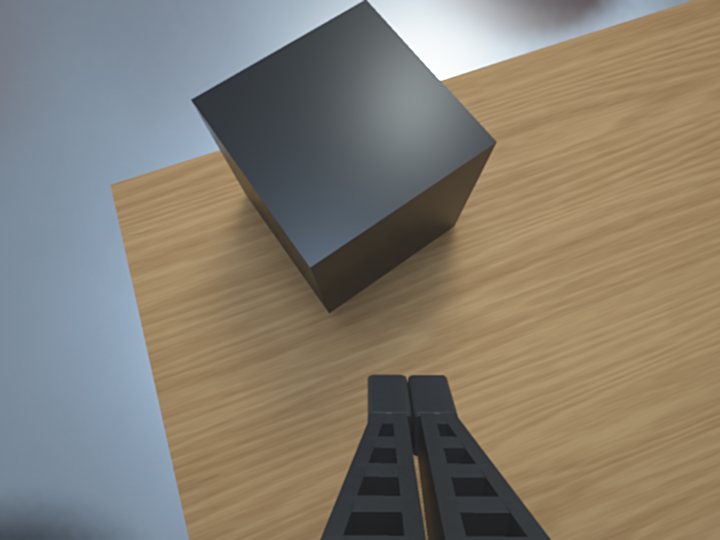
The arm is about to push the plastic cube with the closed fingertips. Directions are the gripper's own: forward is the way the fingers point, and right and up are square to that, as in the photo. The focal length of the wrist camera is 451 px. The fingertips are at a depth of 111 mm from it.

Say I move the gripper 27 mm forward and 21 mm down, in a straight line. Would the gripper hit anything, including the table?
No

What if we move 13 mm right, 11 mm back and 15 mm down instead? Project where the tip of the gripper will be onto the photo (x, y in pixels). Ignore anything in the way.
(462, 476)

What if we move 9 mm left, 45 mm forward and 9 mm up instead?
(368, 288)

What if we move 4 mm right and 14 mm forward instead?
(415, 364)

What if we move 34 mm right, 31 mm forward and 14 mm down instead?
(502, 371)

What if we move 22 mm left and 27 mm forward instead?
(326, 337)
